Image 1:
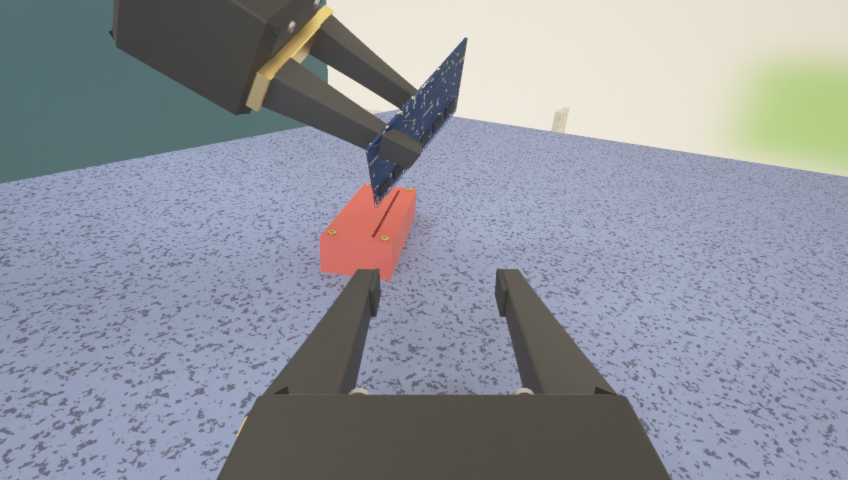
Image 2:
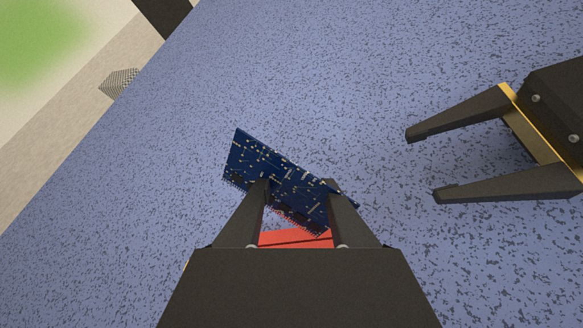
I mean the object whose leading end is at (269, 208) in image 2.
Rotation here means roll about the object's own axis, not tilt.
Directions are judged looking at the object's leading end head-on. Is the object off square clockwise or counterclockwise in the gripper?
counterclockwise

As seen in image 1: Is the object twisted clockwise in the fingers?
yes

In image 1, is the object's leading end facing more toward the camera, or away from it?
away

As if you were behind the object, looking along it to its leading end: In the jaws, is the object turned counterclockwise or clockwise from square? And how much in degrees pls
clockwise, 24°

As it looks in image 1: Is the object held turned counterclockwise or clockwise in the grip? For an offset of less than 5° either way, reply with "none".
clockwise
